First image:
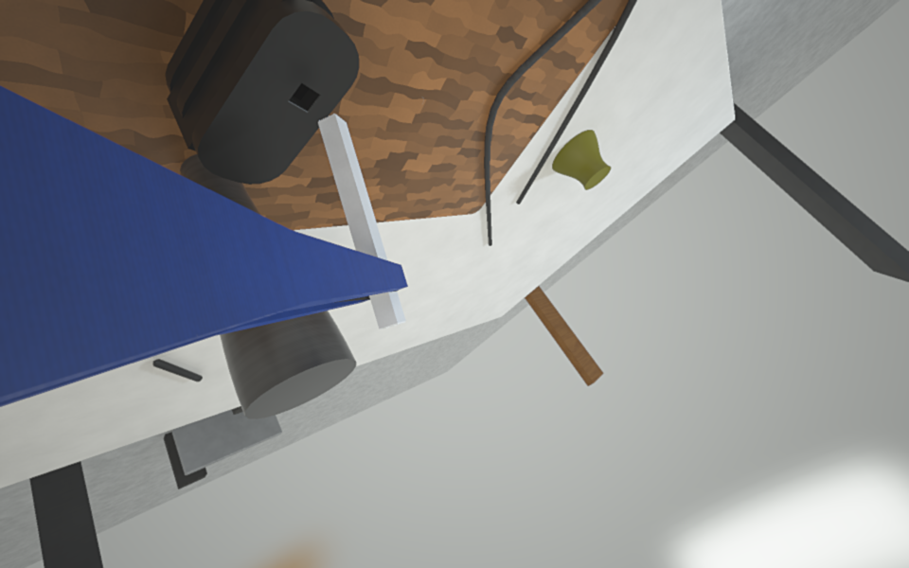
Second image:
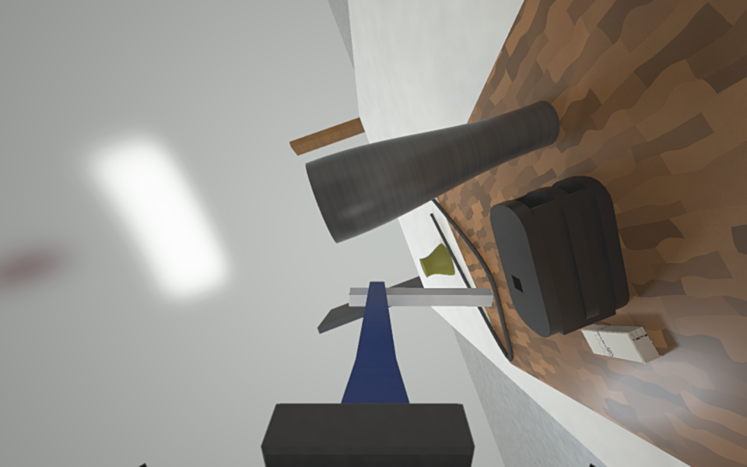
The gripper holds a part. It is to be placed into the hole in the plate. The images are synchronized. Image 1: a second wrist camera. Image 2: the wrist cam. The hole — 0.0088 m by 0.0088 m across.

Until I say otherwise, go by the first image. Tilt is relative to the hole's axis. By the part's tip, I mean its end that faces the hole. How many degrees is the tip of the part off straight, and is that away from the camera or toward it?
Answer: 15°, toward the camera
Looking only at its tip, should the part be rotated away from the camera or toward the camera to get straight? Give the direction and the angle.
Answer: Away from the camera, 15°
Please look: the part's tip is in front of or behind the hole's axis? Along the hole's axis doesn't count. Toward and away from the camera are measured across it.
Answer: Behind
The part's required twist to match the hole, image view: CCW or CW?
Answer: CCW
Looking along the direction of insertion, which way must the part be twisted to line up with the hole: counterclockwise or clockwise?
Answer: counterclockwise
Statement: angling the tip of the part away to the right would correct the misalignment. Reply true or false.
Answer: false
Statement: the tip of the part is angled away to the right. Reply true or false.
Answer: true
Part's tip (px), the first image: (332, 121)
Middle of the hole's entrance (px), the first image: (304, 98)
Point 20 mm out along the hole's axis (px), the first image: (325, 131)
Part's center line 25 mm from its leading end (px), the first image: (349, 180)
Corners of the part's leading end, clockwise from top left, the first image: (319, 121), (334, 113), (344, 121), (329, 128)
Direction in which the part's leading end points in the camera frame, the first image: [-0.30, -0.95, 0.07]
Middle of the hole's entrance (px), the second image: (517, 283)
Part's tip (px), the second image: (490, 297)
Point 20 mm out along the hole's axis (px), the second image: (485, 296)
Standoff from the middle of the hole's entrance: 1.60 cm
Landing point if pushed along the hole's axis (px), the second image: (515, 287)
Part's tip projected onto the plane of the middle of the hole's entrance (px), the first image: (315, 95)
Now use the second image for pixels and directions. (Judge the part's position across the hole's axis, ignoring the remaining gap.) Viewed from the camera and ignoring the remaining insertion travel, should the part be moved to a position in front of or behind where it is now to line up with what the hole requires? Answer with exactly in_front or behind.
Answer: in_front
